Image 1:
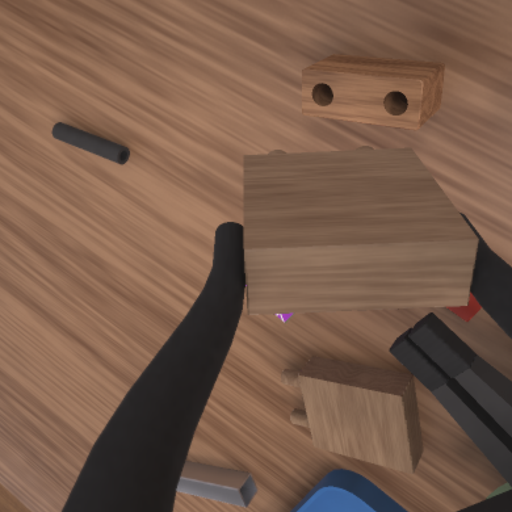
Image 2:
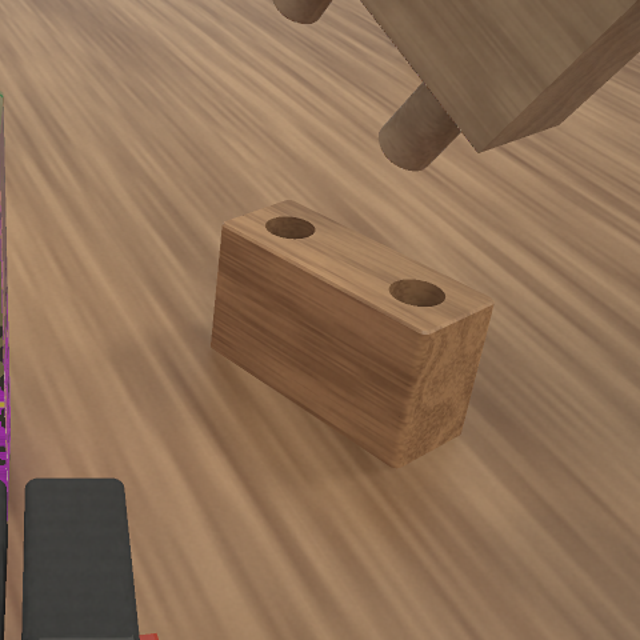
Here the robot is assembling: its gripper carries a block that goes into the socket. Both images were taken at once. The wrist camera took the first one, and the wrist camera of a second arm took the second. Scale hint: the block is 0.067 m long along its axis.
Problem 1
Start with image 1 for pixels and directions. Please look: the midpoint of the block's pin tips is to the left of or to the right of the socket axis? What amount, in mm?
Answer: 2.3 mm right
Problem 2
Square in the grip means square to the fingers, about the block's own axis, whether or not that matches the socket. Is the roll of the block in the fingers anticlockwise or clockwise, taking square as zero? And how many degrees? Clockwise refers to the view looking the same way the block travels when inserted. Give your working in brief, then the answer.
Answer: Across its tip, its midline runs from (264, 161) to (376, 156)
Square in the fingers, that would run from (264, 161) to (376, 156)
So it's rolled about 0°
So: 0 deg
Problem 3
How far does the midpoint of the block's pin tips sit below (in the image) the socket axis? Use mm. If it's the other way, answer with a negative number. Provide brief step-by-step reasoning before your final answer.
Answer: Tip at (320, 159), socket at (357, 99)
Gap along the axis ≈ 32.1 mm
Pushed straight in, it lands at (361, 127)
Its miss has a component of 27.2 px toward the bottom of the picture
Scale that way ≈ 2.86 px/mm
Offset = 27.2 / 2.86 = 9.5 mm
So: +9.5
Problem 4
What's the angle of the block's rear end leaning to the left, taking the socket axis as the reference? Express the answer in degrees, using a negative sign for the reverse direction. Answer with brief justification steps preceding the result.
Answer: Tip at (320, 159)
50 mm back along its center line: (346, 239)
If it were straight, that would be at (229, 230)
The difference has a component of 105.4 px to the right
At about 3.95 px/mm, that's 105.4 / 3.95 = 26.7 mm
Its rear end leans asin(26.7 / 50) = 32° that way, so its tip points to the left
So: -32
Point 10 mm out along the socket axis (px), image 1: (345, 107)
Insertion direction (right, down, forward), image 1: [0.52, -0.43, 0.73]
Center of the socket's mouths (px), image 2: (350, 258)
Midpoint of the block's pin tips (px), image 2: (346, 76)
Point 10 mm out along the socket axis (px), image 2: (359, 200)
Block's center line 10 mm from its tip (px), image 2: (388, 24)
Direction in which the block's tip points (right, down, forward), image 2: [-0.31, 0.48, 0.82]
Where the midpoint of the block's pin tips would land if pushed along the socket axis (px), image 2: (315, 280)
